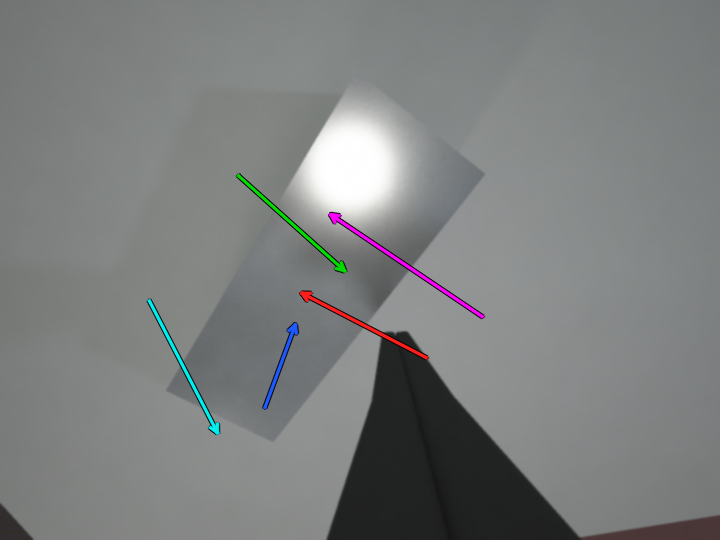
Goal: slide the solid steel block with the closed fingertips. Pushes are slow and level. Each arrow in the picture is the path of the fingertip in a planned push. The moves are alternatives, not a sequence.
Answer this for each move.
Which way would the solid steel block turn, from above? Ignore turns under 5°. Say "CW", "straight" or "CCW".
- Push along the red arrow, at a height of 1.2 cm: CW
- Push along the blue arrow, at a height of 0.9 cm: straight
